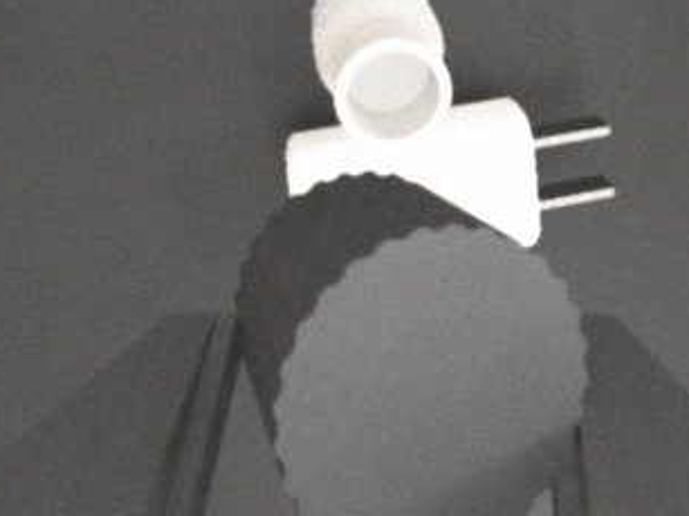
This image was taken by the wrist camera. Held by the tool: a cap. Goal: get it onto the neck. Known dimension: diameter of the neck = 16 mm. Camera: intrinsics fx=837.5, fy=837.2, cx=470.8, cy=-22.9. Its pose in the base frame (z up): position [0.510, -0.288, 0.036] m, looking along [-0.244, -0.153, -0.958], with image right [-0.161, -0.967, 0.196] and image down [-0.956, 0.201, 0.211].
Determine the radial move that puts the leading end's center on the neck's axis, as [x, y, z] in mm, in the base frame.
[3.2, -8.1, 0.0]
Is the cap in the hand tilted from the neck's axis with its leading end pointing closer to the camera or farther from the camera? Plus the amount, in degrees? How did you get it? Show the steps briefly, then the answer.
Leading end at (359, 292)
20 mm back along its center line: (430, 378)
If it were straight, that would be at (378, 457)
The difference has a component of 50.8 px closer to the camera
At about 12.16 px/mm, that's 50.8 / 12.16 = 4.2 mm
Its back end leans asin(4.2 / 20) = 12° that way, so its leading end points farther from the camera
Answer: Farther, 12°
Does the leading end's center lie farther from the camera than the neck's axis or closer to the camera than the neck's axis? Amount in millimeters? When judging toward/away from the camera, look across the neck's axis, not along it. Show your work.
Leading end at (359, 292), neck at (394, 96)
Gap along the axis ≈ 38.5 mm
Pushed straight on, it lands at (340, 130)
Its miss has a component of 21.8 px farther from the camera
Scale that way ≈ 6.86 px/mm
Offset = 21.8 / 6.86 = 3.2 mm
Answer: Farther, 3.2 mm
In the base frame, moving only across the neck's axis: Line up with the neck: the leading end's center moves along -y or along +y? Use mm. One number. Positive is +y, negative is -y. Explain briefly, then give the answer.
Move right ≈ 8.1 mm, along [0.00, -1.00, 0.00]
Move farther from the camera ≈ -3.2 mm, along [-1.00, 0.00, 0.00]
y: 8.1 × -1.0 + -3.2 × 0.0 = -8.1 mm
Answer: -8.1
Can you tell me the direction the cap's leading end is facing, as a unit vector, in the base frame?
[-0.21, 0.23, -0.95]
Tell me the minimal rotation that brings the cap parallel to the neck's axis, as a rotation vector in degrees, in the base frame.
[-13, -12, 0]
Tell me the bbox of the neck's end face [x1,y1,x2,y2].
[335, 40, 451, 150]
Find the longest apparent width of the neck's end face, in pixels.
117 px
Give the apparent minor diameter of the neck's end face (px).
108 px
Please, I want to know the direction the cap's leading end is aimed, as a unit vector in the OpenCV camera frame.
[-0.37, 0.05, 0.93]
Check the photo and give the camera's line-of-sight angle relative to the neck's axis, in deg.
21°
